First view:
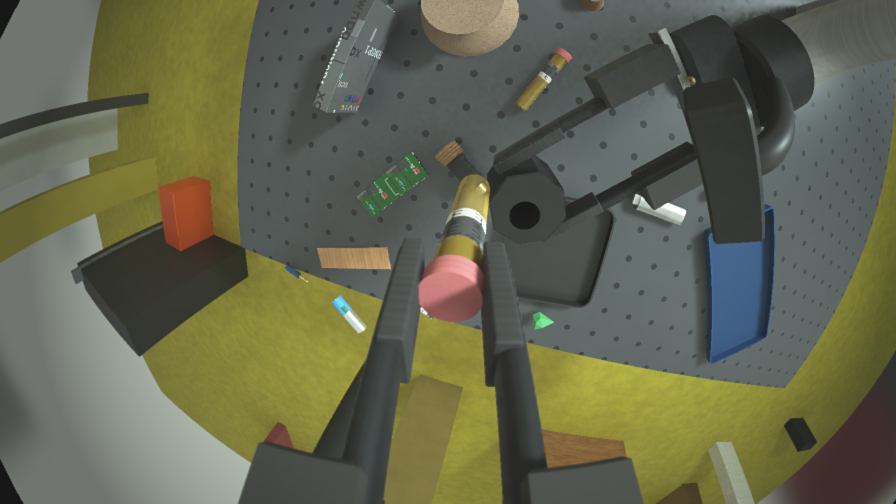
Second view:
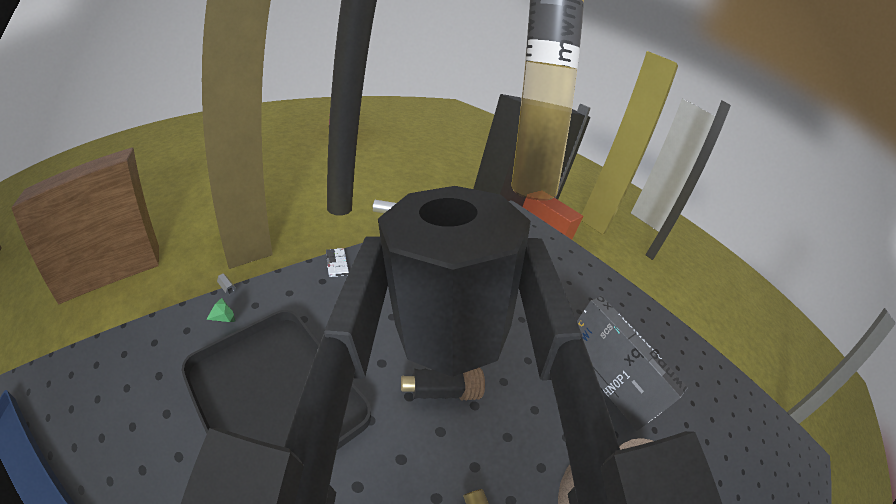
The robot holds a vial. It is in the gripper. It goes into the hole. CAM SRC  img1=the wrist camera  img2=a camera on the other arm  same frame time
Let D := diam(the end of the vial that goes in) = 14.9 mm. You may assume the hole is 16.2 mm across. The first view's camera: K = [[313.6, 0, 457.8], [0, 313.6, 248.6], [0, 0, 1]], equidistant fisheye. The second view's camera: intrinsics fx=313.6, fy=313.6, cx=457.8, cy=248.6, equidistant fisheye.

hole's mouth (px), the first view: (524, 215)
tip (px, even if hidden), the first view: (474, 188)
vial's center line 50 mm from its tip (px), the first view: (462, 239)
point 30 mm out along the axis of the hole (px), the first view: (532, 246)
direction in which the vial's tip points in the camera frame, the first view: [0.13, -0.53, 0.84]
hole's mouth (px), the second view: (448, 211)
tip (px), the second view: (533, 191)
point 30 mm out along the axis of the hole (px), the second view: (448, 102)
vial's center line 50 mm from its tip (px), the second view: (554, 32)
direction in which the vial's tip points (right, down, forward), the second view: [-0.05, 0.84, 0.55]
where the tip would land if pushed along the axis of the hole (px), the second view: (533, 193)
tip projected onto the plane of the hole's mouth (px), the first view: (474, 187)
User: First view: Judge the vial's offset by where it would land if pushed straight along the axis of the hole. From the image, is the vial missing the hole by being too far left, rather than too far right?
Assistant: Yes
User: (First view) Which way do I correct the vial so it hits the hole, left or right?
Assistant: right
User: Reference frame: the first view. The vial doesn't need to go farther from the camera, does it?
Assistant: Yes, it does.
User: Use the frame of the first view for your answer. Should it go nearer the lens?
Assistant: No
